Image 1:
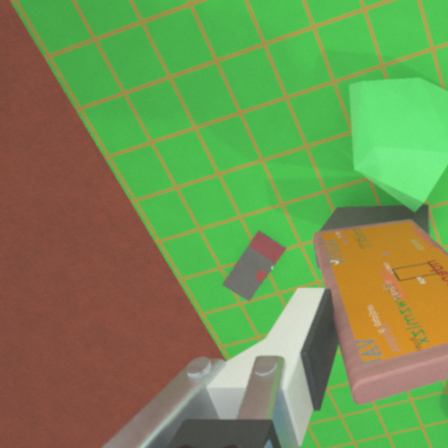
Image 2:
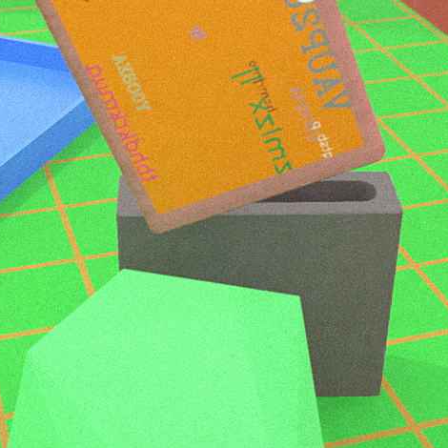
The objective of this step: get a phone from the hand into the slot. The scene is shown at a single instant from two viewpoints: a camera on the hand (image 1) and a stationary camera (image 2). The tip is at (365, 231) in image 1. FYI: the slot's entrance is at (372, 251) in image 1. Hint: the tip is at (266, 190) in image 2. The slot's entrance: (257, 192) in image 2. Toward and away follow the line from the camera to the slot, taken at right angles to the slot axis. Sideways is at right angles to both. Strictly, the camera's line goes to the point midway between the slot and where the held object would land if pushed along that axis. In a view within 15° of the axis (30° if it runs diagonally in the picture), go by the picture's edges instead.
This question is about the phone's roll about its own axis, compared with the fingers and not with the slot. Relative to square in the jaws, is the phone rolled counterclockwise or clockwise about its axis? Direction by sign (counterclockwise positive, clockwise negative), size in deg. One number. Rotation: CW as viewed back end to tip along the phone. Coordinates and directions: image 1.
0
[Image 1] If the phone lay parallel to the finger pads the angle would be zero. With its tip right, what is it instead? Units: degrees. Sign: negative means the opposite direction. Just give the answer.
-22
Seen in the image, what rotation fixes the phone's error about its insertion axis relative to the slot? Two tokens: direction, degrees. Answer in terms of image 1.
anticlockwise 2
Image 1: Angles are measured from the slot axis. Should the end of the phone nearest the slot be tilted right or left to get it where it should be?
right
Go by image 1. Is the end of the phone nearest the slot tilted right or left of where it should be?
left
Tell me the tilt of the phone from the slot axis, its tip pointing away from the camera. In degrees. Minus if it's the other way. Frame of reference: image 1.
10
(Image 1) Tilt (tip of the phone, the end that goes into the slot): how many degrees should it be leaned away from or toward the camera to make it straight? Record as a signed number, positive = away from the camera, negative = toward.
-10°
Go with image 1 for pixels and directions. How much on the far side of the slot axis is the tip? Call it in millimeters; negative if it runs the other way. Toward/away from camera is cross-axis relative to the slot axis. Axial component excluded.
-15
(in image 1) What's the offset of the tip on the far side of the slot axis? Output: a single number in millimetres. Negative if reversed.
-15
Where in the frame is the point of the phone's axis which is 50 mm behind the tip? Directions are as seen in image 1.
(393, 273)
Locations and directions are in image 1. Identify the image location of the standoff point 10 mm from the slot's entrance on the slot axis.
(369, 260)
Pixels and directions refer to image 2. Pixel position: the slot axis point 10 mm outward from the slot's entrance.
(258, 153)
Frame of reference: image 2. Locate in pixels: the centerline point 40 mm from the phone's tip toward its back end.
(195, 22)
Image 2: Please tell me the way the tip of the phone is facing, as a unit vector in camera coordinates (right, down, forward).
[0.37, 0.77, 0.52]
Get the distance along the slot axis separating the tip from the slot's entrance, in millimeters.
10 mm
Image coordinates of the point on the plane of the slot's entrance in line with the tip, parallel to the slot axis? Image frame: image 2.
(264, 229)
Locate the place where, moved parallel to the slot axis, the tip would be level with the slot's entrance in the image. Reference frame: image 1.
(368, 224)
